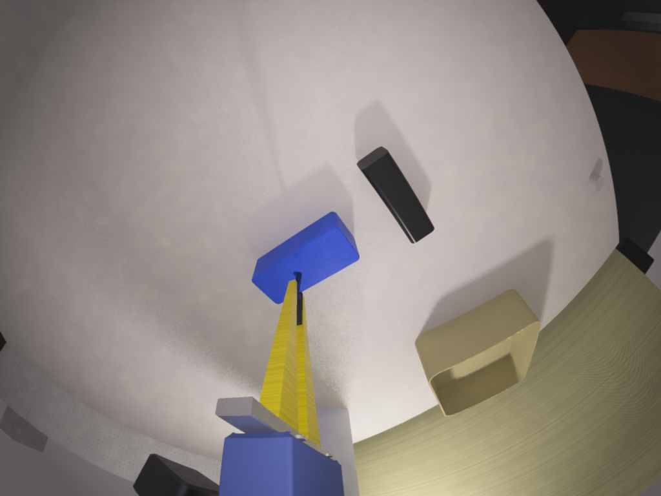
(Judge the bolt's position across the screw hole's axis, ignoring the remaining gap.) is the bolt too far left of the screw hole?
no
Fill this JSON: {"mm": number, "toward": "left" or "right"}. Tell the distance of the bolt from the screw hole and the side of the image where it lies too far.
{"mm": 2.2, "toward": "right"}
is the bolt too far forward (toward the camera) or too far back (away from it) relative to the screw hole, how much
too far forward, 6.1 mm
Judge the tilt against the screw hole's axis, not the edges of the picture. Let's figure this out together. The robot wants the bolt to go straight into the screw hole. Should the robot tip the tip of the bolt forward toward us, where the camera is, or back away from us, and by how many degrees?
Forward toward us, 10 degrees.
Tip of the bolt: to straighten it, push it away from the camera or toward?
Toward
